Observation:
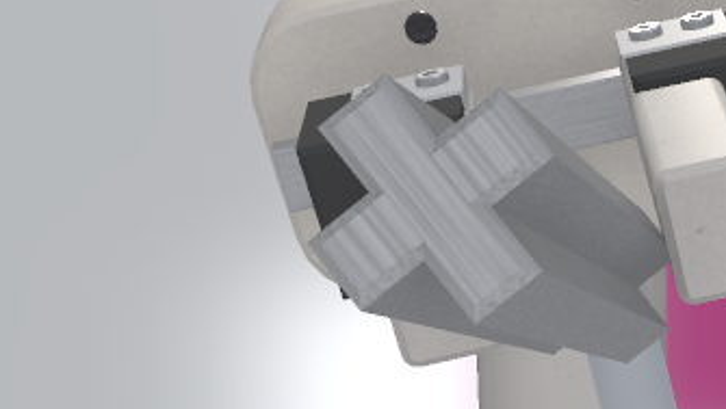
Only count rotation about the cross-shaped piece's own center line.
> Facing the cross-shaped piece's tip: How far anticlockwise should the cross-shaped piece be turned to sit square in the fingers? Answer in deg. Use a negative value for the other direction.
-25
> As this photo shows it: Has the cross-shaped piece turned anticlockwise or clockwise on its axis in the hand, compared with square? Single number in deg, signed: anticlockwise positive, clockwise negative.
25
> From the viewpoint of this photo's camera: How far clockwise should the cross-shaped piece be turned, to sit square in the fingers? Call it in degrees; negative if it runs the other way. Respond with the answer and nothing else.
25
